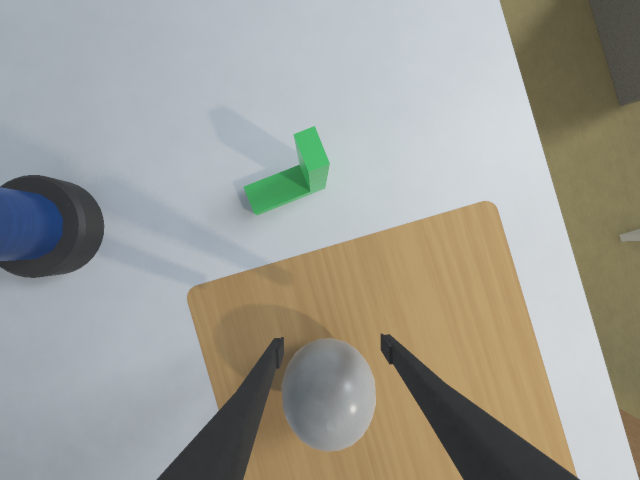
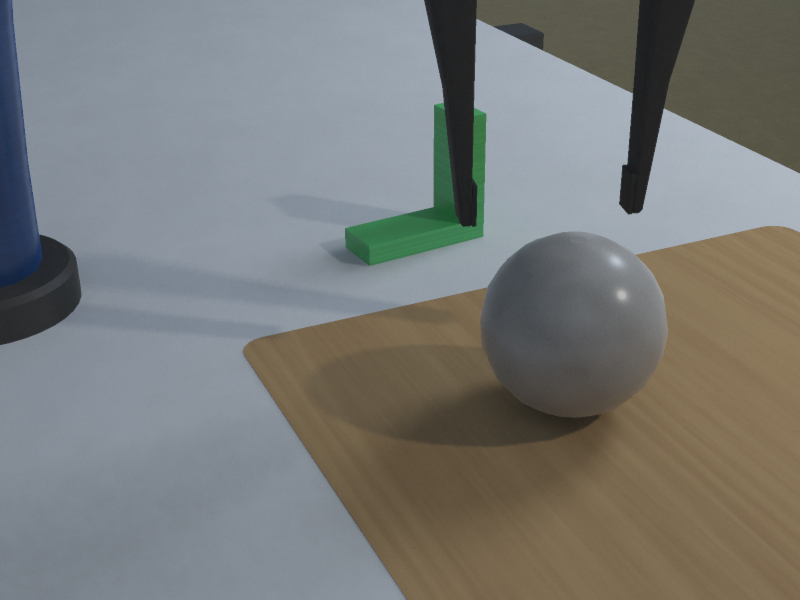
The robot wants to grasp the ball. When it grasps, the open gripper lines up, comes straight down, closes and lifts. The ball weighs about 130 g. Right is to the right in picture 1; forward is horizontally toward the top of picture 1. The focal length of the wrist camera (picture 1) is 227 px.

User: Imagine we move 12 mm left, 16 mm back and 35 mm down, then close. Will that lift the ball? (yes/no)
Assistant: no

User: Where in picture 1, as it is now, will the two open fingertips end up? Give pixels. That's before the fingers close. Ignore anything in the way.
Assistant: [275, 346] and [354, 343]

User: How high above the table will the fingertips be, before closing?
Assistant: 29 mm
